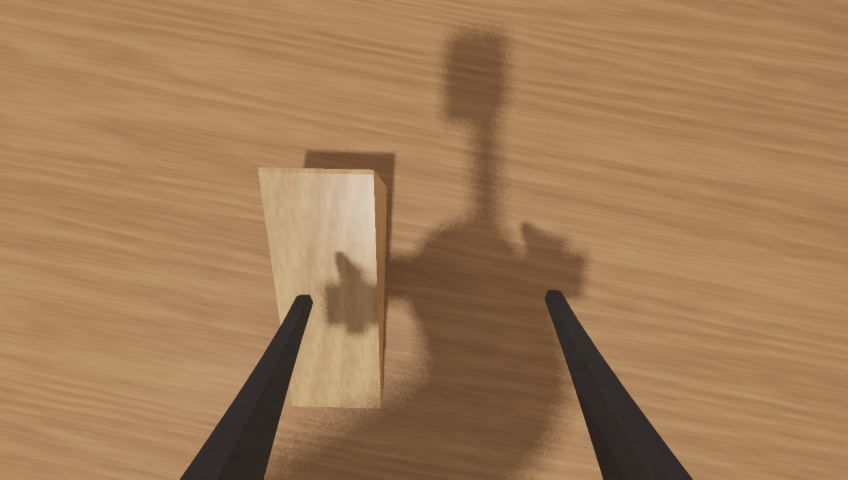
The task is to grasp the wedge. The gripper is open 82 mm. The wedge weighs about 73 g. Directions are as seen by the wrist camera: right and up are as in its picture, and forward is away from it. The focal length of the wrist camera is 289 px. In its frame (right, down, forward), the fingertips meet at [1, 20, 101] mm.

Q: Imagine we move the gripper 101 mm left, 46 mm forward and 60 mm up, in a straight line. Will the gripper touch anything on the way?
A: Yes.
